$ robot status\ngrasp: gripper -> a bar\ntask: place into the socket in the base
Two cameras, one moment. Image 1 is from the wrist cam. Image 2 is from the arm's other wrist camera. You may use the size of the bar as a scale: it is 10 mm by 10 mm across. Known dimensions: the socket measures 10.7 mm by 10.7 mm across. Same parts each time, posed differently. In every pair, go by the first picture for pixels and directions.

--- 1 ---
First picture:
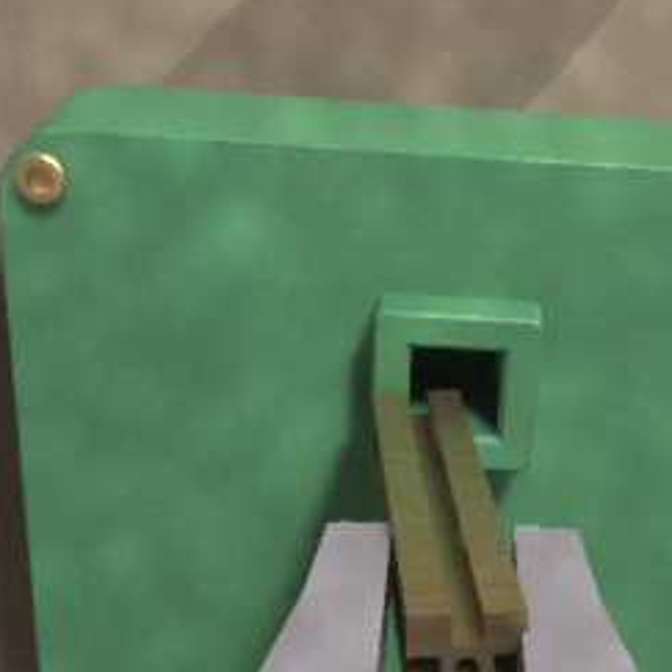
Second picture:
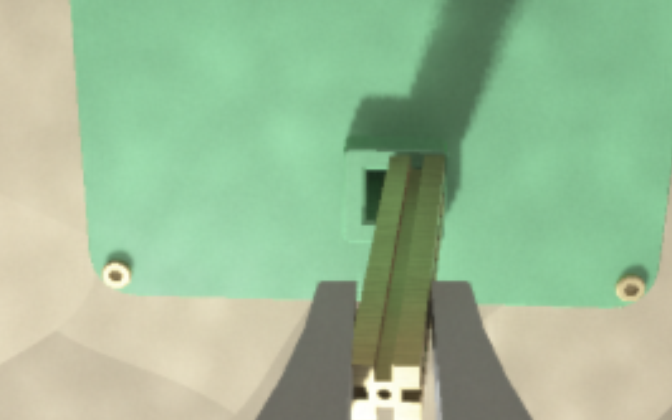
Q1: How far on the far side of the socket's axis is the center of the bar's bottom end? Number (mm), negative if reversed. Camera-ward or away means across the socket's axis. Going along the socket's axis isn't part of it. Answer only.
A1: 4.4
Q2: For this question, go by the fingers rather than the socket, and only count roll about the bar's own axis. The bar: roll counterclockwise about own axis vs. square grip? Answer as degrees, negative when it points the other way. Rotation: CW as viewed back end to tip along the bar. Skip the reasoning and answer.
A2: 2
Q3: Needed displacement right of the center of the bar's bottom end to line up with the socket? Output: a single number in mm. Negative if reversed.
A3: 4.3
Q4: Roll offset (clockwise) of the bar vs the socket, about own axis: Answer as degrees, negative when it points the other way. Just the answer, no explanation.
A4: -3
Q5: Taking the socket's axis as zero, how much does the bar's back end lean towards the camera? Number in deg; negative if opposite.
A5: 6
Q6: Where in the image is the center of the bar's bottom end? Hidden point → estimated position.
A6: x=416, y=432

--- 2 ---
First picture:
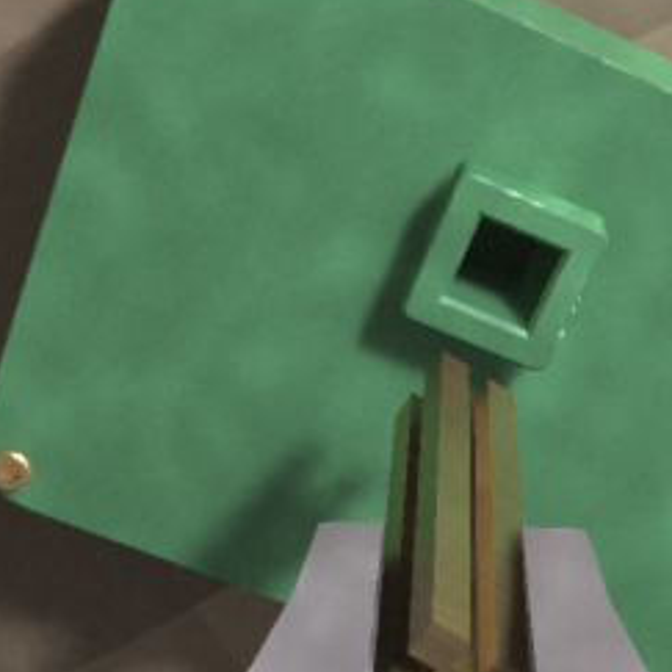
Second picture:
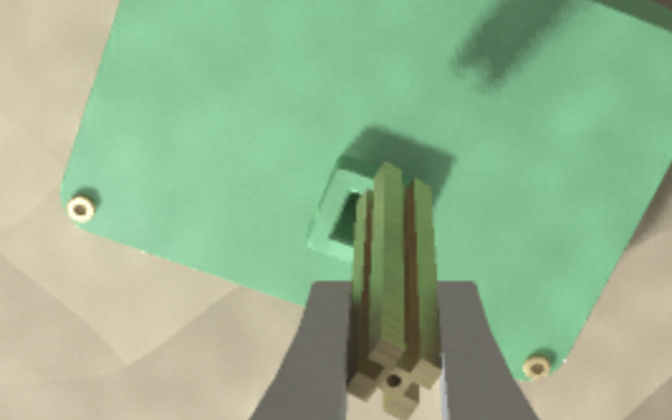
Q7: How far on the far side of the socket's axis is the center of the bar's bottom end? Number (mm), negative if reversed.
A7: 11.5
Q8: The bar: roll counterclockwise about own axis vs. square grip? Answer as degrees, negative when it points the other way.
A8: -32
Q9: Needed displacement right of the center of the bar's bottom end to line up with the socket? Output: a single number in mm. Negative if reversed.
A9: 6.1
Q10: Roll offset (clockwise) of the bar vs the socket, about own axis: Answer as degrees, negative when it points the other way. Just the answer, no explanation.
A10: 10
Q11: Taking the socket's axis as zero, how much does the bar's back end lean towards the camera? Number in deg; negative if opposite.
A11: 0
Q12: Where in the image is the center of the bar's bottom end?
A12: x=454, y=405

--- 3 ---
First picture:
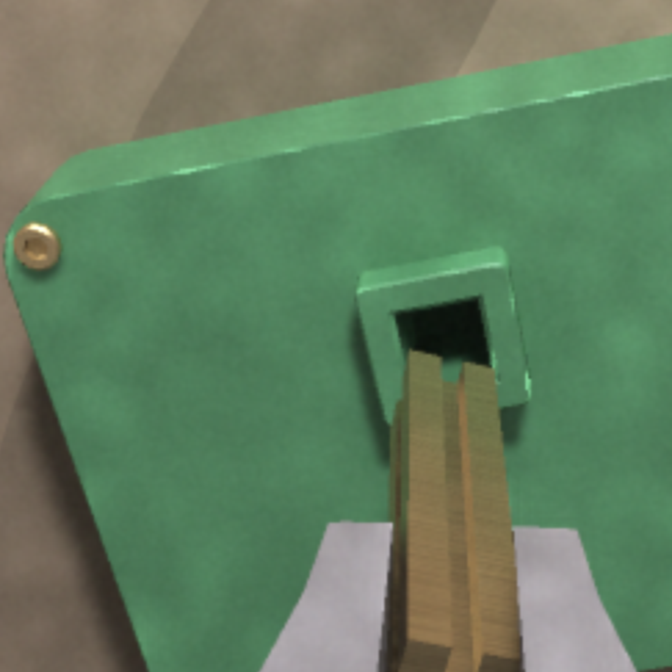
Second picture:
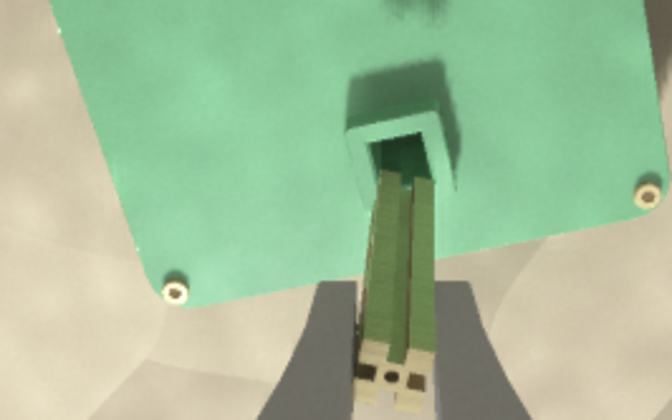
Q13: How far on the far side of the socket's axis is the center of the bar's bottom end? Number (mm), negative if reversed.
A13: -0.3
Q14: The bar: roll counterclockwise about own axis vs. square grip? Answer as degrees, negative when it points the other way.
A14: -12
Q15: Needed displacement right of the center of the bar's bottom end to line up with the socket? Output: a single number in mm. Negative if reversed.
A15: 0.1
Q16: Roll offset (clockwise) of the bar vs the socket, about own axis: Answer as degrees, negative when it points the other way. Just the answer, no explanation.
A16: 25
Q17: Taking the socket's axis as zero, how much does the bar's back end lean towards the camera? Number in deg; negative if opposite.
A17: -1
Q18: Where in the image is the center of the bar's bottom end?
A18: x=441, y=397

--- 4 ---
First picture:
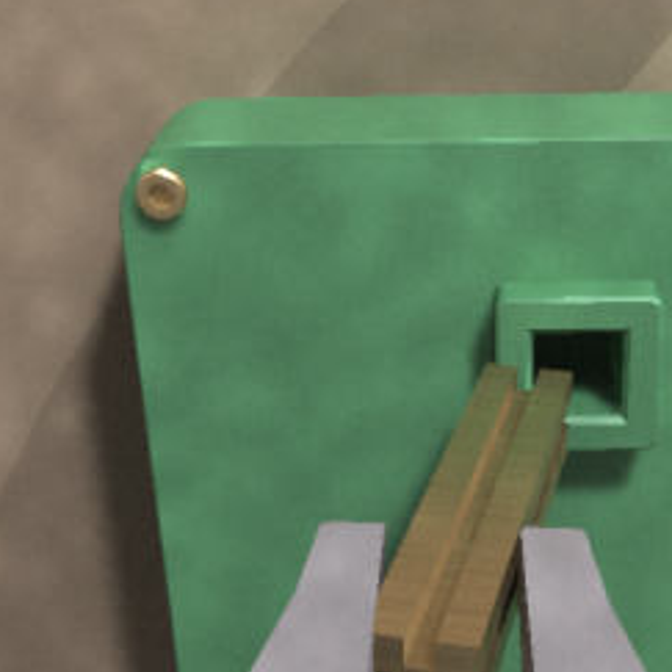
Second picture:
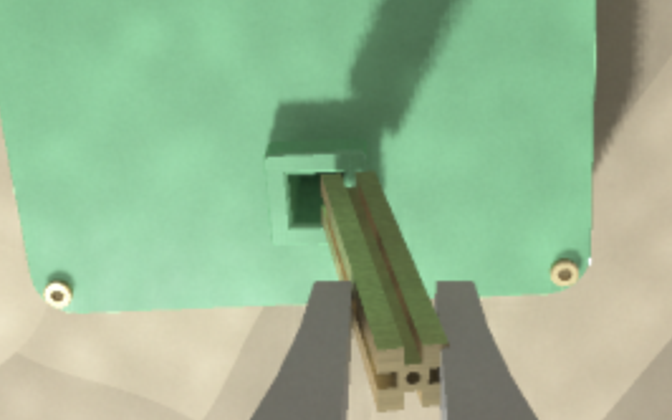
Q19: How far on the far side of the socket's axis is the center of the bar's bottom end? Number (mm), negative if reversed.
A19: 1.3
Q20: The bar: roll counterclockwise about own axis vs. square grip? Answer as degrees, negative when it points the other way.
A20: 0
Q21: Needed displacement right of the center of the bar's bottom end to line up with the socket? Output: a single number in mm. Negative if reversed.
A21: 6.3
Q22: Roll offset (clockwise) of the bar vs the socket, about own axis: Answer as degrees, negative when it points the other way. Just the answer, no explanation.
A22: 3
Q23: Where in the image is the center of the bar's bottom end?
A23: x=527, y=407

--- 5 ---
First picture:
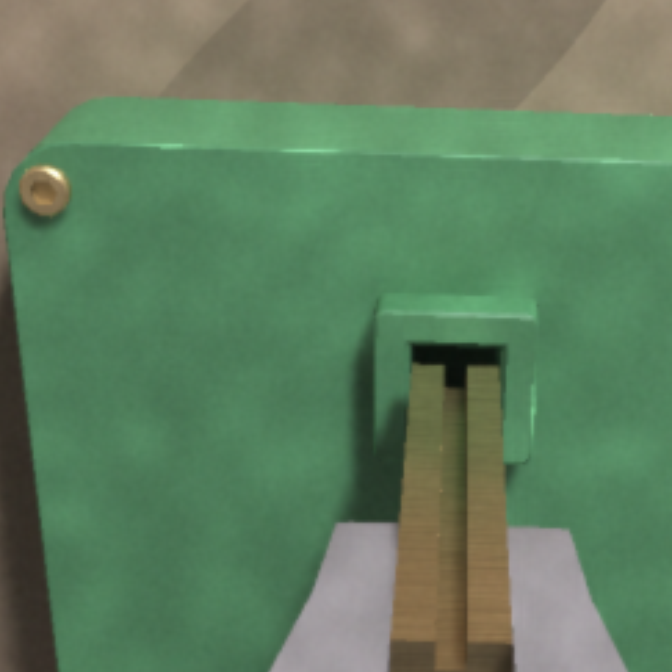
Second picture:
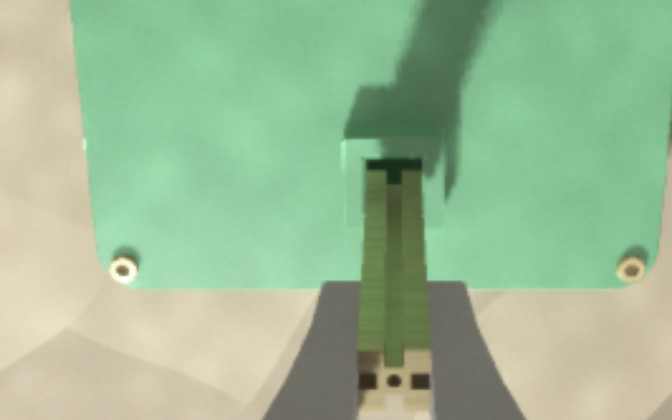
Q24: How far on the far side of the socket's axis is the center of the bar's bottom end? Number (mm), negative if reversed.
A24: 0.0
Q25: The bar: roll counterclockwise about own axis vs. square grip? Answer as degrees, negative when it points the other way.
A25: 0
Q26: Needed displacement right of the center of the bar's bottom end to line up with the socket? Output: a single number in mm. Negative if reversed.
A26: 0.0
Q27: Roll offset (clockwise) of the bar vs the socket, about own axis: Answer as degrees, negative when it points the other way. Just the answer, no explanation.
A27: 0
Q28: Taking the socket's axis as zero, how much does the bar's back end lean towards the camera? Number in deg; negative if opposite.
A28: 0
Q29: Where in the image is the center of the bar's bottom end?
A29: x=454, y=405

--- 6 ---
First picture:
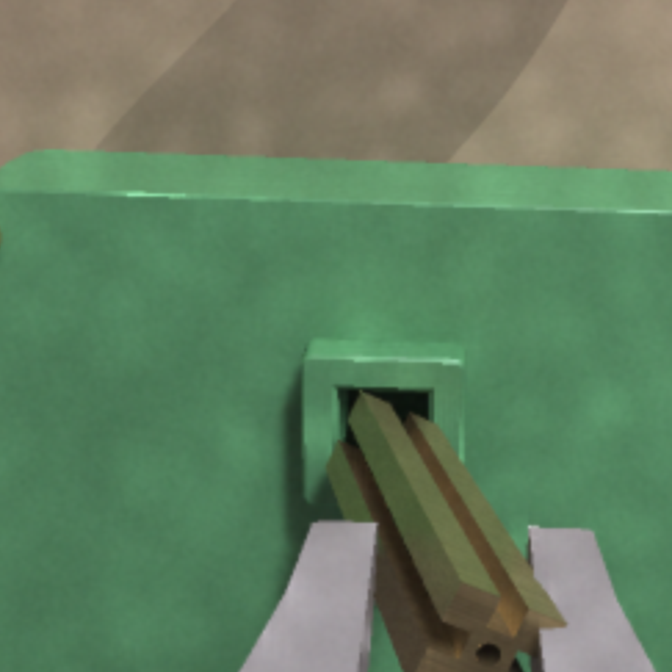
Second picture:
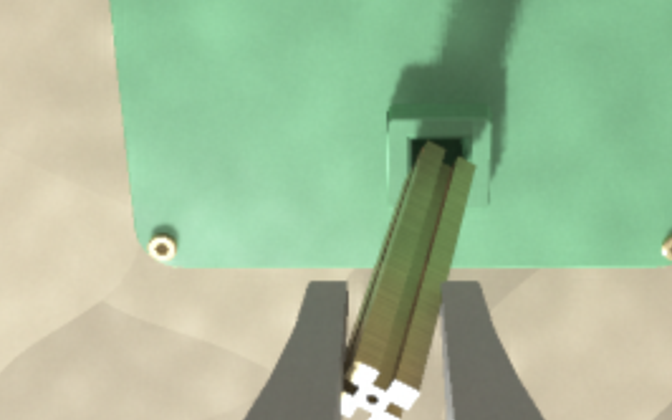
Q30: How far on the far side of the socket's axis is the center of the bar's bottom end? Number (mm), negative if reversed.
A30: 0.1
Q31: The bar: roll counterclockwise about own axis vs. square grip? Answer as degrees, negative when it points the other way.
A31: -25
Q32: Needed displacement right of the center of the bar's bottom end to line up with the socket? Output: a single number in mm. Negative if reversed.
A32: 0.0
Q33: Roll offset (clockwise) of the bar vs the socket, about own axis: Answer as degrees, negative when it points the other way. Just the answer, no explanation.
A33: 25
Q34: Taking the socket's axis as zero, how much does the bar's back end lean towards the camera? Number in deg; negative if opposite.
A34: 6
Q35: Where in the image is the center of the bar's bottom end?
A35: x=381, y=446
